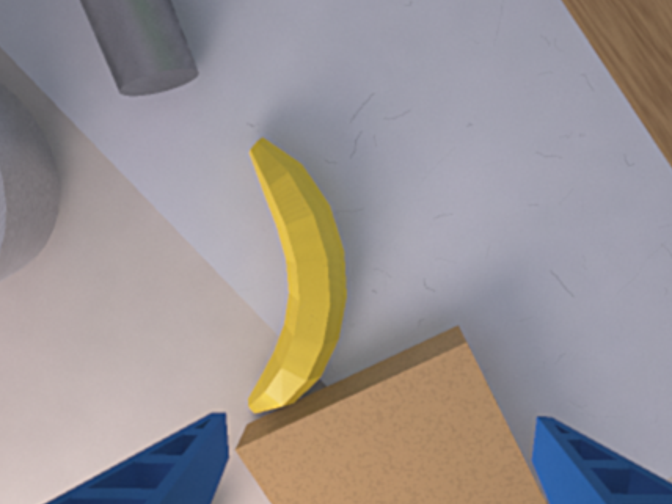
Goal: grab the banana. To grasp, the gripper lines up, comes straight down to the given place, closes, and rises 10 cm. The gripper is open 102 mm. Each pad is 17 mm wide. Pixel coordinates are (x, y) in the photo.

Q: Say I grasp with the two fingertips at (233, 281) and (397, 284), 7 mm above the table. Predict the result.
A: It's held firmly, and lifts cleanly.
